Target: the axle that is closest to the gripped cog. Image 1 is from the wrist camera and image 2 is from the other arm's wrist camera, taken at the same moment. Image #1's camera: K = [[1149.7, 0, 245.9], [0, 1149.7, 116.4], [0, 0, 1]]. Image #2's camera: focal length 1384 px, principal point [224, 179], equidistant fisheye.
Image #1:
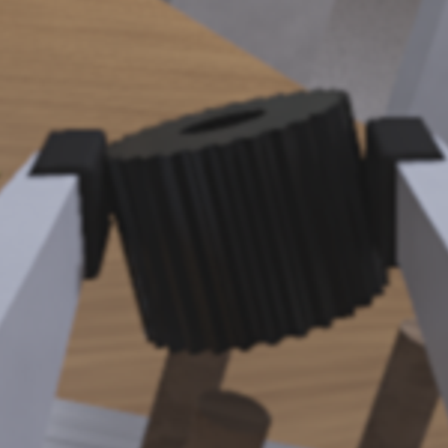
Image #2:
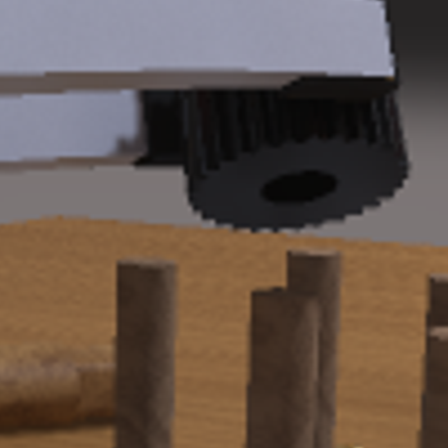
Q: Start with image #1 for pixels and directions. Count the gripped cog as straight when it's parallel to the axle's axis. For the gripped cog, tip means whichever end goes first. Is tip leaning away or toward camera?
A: toward
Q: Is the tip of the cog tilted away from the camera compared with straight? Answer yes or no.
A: no
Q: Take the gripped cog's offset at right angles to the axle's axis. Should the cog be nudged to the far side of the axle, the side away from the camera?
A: No
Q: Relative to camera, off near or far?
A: Far
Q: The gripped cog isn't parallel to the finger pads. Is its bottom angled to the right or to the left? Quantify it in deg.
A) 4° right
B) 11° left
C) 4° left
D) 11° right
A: D
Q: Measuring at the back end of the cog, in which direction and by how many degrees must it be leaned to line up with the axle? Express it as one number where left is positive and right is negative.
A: -30°
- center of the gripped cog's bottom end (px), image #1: [266, 303]
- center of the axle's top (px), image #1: [234, 411]
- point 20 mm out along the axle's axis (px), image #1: [278, 271]
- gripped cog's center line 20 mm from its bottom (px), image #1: [229, 149]
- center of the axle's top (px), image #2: [285, 293]
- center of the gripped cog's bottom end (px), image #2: [299, 188]
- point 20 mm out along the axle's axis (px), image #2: [291, 150]
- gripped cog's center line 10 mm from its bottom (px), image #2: [289, 124]
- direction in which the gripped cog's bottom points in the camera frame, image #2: [0.11, 0.90, -0.41]
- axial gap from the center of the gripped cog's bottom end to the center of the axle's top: 14.8 mm
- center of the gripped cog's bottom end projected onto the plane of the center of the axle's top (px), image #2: [295, 292]
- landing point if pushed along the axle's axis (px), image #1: [235, 404]
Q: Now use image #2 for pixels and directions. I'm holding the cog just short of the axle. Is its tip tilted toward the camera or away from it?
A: Toward the camera.
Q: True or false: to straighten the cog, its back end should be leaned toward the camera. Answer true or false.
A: true
